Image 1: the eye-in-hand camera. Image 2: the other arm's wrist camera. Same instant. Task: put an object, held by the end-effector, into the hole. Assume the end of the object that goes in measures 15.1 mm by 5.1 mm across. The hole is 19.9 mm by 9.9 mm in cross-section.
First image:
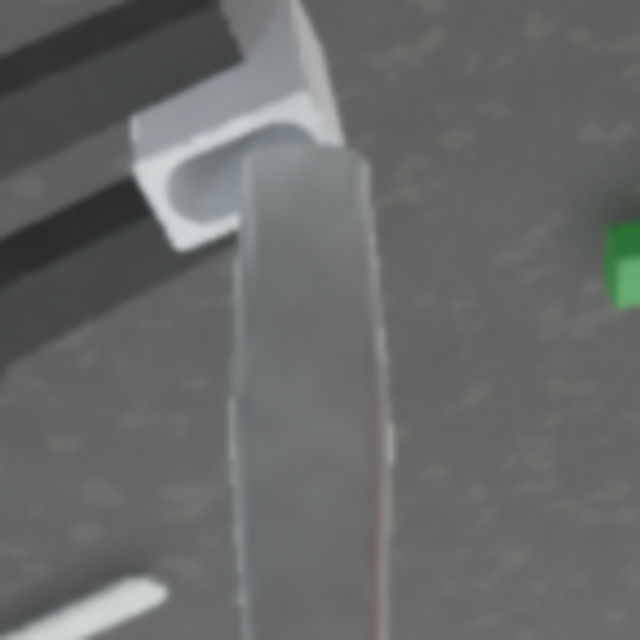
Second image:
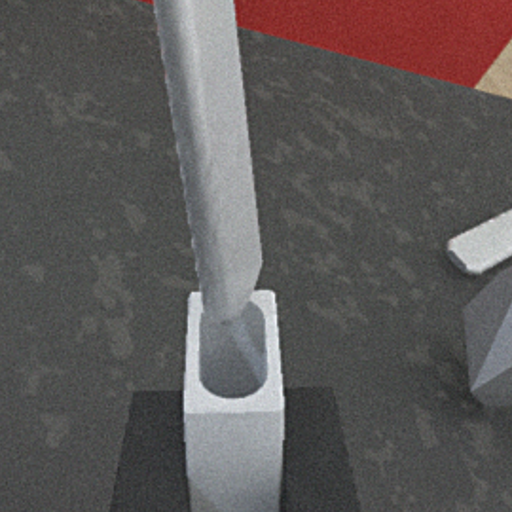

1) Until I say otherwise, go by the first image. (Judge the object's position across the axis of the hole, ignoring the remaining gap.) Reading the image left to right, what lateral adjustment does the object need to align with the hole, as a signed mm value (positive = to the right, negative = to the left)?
-7.7 mm

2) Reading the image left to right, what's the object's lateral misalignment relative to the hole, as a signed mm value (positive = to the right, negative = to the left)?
+7.7 mm
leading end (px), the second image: (236, 303)
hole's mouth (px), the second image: (232, 344)
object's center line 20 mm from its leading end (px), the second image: (222, 201)

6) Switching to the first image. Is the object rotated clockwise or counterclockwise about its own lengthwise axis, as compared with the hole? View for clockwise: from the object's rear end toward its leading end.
clockwise

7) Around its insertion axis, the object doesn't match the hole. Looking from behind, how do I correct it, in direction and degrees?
Counter-clockwise by 24.0°
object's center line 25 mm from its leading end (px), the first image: (306, 251)

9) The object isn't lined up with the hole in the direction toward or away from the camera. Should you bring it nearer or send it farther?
Farther

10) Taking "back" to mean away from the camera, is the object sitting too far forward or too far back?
too far forward
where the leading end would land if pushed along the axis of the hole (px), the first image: (304, 151)

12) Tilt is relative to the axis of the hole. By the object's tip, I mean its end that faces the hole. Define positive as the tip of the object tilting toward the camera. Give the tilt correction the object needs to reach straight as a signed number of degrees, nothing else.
4.1
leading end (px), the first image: (304, 153)
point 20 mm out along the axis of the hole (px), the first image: (254, 259)
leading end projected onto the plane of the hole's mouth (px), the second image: (236, 306)
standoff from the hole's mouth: 0.6 mm
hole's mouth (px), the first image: (243, 172)
